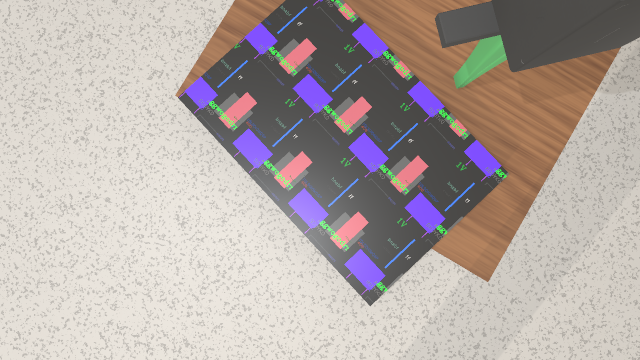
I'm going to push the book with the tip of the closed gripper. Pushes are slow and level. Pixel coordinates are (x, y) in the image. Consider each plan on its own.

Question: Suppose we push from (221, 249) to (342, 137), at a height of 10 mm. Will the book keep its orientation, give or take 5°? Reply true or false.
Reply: true

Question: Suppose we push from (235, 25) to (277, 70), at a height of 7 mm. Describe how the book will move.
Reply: It slides along with almost no turn.

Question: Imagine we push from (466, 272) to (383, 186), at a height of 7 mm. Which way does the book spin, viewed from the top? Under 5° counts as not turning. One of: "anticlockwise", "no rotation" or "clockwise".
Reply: no rotation

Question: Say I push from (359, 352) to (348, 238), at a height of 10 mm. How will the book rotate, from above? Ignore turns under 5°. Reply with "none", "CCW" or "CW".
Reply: CCW

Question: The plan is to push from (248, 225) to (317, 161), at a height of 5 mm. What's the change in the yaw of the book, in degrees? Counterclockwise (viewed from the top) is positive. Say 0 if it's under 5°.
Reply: 0

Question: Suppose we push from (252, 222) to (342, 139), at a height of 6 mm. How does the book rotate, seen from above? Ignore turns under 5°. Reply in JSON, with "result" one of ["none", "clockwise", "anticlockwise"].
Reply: {"result": "none"}

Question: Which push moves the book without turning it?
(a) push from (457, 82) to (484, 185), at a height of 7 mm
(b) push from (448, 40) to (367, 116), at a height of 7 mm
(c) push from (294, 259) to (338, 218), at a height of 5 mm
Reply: (b)

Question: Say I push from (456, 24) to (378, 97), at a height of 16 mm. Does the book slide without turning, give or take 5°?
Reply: Yes.
